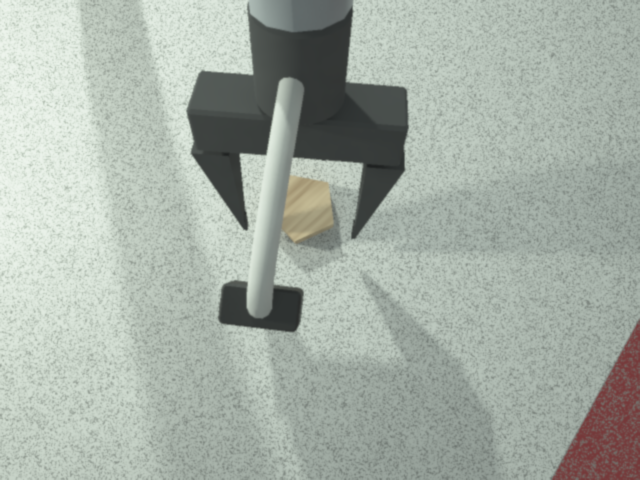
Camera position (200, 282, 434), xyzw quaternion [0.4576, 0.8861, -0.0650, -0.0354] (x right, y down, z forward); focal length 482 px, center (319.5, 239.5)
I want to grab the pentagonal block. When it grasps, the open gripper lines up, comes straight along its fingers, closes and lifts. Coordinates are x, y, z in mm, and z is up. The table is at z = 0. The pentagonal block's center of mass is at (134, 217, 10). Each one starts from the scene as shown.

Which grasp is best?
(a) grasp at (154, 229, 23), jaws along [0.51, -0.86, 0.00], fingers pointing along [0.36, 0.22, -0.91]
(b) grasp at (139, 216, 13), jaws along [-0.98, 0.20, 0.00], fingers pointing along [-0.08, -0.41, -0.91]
(b)

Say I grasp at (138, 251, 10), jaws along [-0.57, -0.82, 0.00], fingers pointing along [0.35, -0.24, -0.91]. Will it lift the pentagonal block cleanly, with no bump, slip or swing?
No

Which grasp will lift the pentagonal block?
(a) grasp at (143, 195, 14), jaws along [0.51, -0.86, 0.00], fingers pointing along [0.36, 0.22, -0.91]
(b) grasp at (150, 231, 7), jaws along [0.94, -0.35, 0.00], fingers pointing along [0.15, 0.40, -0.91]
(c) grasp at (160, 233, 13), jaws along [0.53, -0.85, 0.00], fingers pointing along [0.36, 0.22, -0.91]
(b)
